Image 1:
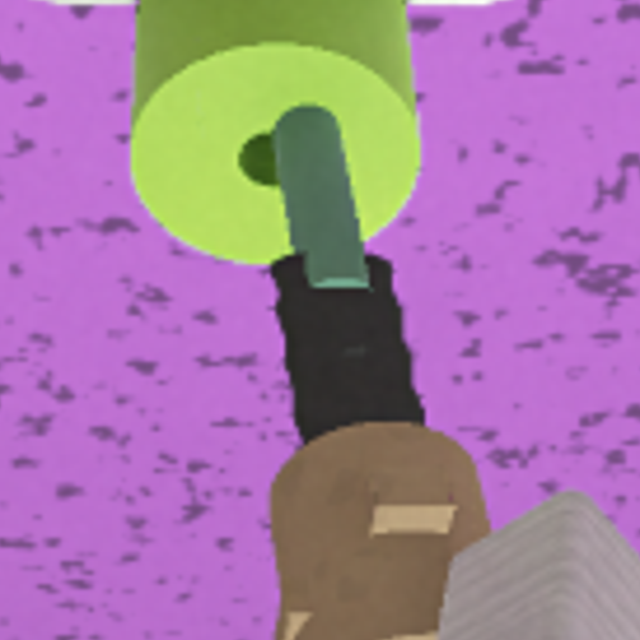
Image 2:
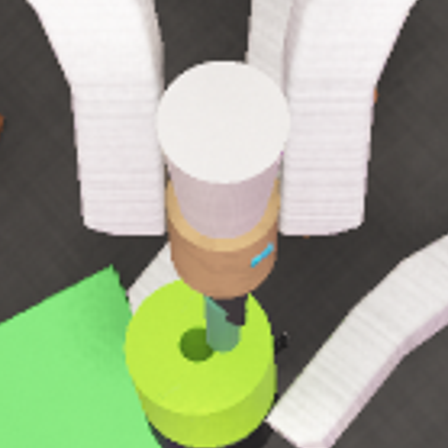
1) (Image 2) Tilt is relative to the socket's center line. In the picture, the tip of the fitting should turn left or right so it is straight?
right

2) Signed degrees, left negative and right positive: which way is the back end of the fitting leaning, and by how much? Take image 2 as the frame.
+3°

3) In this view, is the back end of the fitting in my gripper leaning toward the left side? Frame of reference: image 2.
No

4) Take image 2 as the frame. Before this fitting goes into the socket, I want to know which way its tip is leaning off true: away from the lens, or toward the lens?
Away from the lens

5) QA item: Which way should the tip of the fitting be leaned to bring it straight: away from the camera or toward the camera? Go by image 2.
The tip should be leaned 4° toward the camera.

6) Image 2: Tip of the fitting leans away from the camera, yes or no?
Yes

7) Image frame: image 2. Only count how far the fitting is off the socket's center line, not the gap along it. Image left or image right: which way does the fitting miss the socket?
Image right
